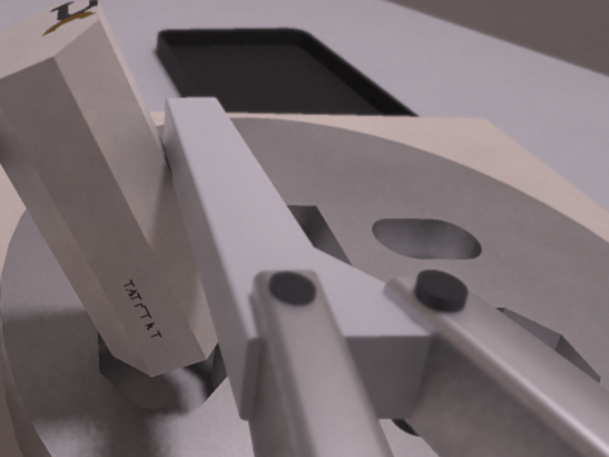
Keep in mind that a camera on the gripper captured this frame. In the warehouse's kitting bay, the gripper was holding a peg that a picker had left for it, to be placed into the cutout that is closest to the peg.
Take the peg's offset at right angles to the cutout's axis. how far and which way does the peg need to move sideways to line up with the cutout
0.9 mm left
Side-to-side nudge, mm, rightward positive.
-0.9 mm
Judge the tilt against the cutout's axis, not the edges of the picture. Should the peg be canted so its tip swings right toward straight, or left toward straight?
Left
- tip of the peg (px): [169, 314]
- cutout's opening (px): [161, 350]
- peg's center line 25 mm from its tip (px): [122, 223]
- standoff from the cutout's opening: 10.3 mm
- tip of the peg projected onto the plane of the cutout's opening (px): [165, 350]
